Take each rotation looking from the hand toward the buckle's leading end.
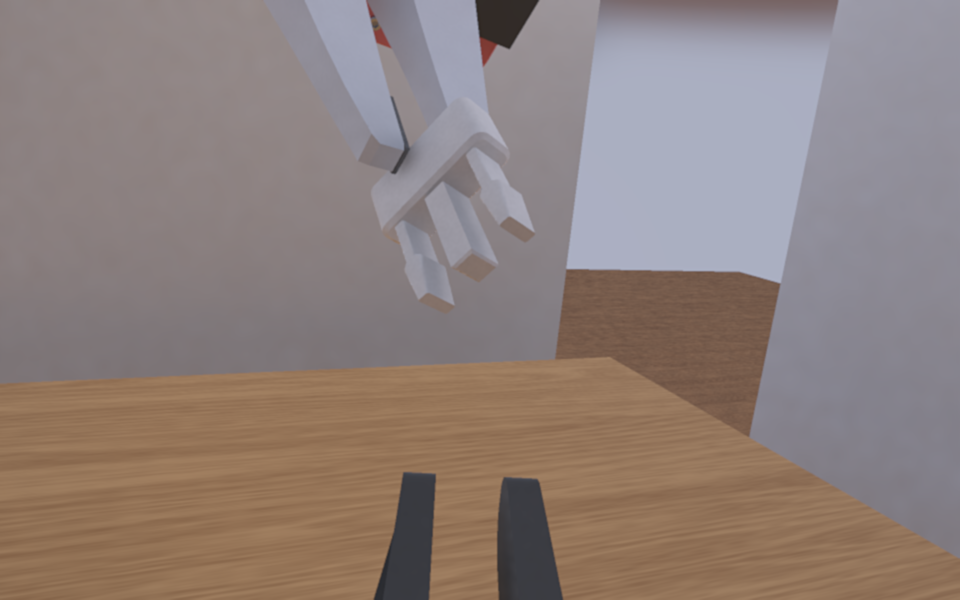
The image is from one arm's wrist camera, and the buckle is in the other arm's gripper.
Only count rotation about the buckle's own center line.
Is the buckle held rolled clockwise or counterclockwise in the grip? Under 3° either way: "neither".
Counterclockwise
